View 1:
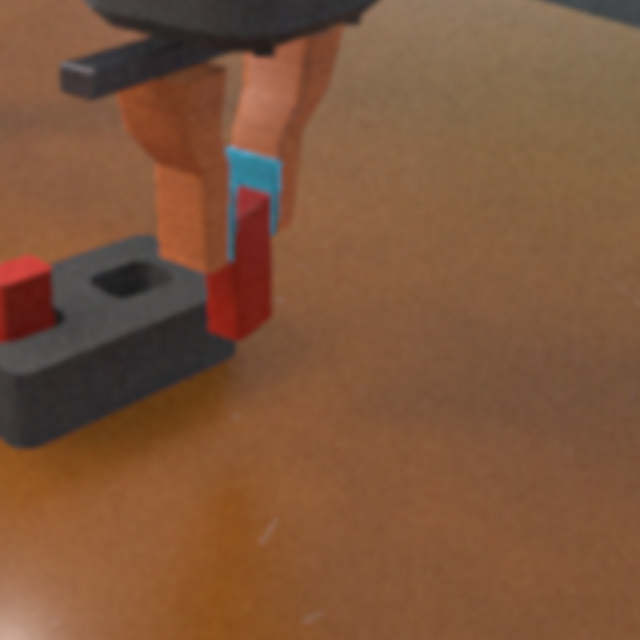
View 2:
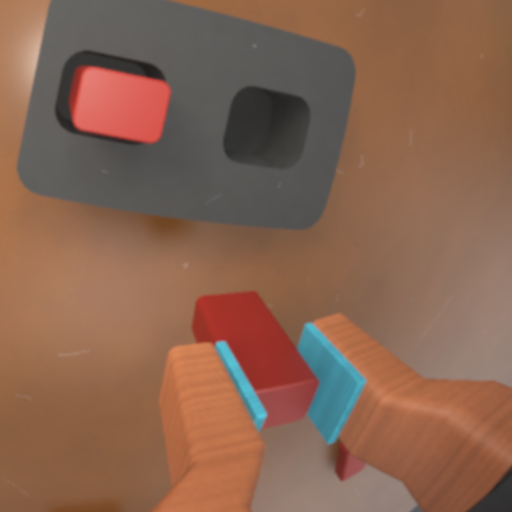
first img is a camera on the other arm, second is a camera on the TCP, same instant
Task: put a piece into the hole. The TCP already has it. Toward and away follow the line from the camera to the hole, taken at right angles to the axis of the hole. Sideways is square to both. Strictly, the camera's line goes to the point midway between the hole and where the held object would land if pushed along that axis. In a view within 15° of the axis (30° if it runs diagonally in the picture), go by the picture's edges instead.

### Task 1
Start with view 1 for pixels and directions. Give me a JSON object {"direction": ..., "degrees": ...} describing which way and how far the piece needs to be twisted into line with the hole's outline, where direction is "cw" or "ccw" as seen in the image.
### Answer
{"direction": "cw", "degrees": 11}
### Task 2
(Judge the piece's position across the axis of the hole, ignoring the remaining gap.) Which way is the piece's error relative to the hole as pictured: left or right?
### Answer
Right
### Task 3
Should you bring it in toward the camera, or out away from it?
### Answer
Out away from it
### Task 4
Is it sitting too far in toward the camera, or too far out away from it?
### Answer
Too far in toward the camera
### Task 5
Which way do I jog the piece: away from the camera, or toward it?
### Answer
away
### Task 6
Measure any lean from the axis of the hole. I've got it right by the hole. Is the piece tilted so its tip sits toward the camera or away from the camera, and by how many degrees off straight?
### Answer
Tip away from the camera, 3°
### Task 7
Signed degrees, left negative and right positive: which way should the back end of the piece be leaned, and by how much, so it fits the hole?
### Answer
+4°
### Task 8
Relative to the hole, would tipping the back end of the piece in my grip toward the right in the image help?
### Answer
Yes
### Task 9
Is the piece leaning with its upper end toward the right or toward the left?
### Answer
Its upper end is leaning toward the left.
